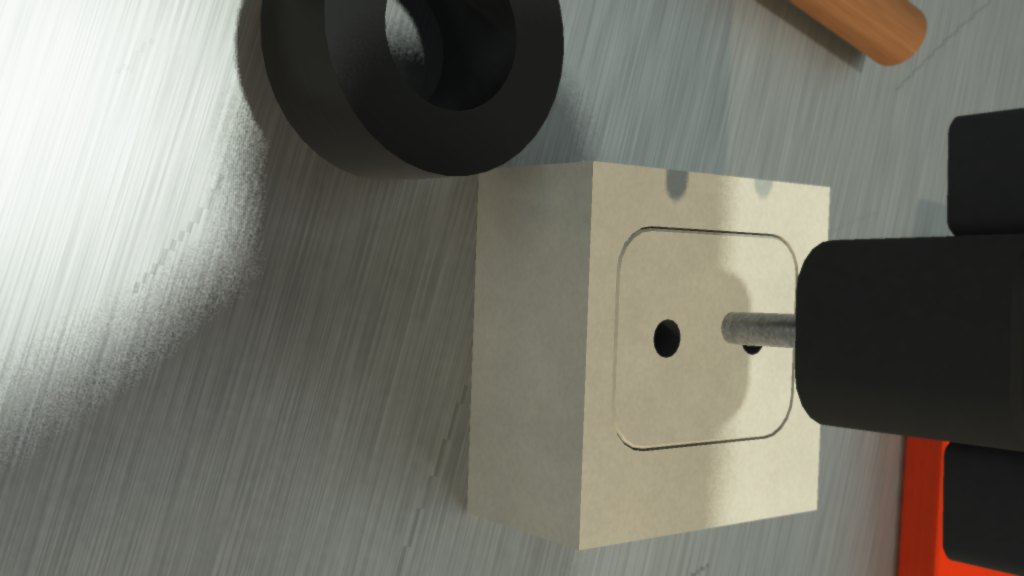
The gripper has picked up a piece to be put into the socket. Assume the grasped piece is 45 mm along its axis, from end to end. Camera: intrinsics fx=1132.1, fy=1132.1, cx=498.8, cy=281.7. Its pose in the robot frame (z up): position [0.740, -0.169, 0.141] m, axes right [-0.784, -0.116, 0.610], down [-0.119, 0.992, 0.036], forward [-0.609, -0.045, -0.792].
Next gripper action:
Tilt the piece's tail end 3 degrees to the far side, pivoting on its tip. Shift the piece 2.3 mm toward the bottom of the picture and 1.1 mm to the far side. Then guide it straight in.
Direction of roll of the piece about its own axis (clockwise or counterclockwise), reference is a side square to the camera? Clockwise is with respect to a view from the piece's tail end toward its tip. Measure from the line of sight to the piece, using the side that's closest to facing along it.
Counterclockwise
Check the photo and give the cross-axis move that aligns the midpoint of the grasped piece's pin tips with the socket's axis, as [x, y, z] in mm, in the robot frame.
[-1.2, 2.3, 0.0]
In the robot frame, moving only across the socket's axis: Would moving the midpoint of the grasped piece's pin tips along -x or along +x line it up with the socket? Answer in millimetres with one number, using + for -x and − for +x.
+1.2
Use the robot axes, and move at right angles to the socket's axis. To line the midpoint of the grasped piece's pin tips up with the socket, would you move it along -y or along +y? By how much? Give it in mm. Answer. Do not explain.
+y, 2.3 mm
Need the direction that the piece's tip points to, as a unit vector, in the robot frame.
[-0.05, 0.03, -1.00]
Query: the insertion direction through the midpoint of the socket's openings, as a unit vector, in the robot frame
[0.00, 0.00, -1.00]
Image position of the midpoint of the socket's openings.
(711, 337)
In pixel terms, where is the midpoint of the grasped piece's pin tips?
(777, 327)
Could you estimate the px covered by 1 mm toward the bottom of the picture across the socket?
6.7
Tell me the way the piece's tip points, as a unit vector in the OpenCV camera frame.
[-0.57, 0.00, 0.82]
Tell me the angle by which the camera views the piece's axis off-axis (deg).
49 degrees
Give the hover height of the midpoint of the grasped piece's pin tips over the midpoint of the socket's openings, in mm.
13.0 mm
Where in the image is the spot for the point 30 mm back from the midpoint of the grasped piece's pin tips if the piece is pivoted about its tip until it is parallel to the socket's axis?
(979, 344)
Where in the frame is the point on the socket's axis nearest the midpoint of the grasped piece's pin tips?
(781, 344)
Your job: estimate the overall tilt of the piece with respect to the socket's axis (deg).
3 degrees
